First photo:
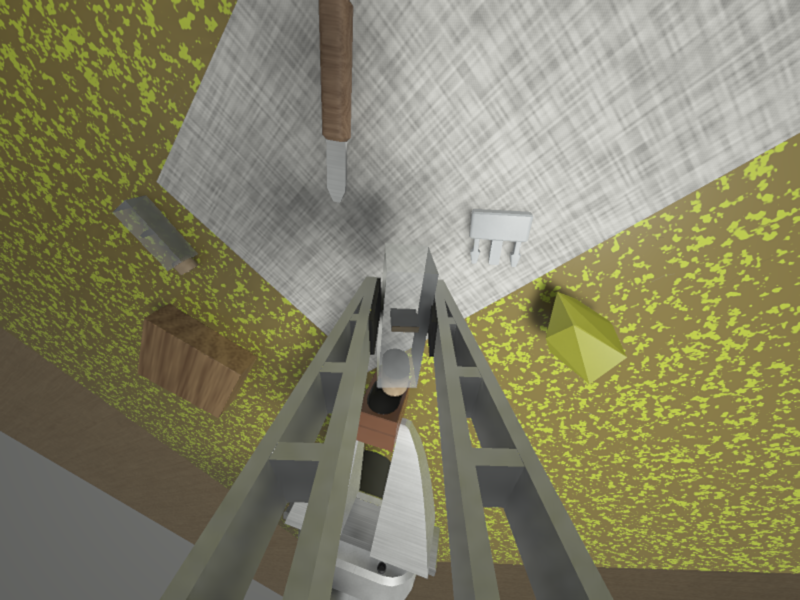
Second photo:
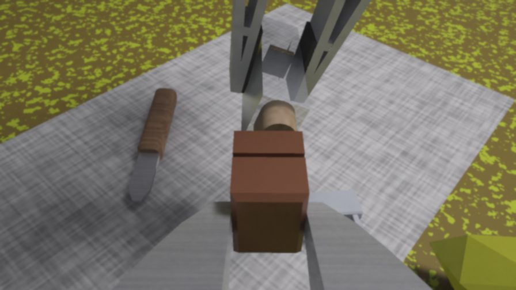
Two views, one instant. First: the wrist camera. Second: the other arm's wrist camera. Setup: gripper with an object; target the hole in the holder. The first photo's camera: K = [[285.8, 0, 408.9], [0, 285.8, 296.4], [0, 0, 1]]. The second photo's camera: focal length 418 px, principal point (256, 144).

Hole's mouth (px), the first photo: (385, 394)
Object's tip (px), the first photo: (393, 380)
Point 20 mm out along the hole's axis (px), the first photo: (389, 364)
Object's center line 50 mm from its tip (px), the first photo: (406, 285)
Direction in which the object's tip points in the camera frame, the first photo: [-0.12, 0.83, 0.54]
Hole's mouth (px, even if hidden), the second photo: (267, 161)
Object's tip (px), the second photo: (275, 143)
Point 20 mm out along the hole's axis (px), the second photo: (266, 118)
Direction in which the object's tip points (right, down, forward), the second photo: [0.00, 0.69, -0.72]
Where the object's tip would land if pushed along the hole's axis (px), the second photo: (276, 165)
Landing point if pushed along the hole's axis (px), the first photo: (392, 393)
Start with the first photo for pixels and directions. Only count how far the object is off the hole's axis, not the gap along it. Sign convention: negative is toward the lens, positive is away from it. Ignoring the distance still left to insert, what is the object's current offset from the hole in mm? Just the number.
1
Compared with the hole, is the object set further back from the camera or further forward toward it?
Further back
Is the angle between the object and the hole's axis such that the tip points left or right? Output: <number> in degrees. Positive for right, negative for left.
0
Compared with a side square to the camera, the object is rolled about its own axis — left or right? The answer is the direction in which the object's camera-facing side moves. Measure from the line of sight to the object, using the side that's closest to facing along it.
Right
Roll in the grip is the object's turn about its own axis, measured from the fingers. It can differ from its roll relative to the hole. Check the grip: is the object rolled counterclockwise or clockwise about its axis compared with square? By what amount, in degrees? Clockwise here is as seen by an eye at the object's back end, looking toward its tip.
Counterclockwise, 6 degrees
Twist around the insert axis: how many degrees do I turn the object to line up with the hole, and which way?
20°, clockwise
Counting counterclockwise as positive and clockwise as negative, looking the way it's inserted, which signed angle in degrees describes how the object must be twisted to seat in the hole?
-20°
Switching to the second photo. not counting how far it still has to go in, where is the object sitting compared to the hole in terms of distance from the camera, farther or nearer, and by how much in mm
farther, 2 mm
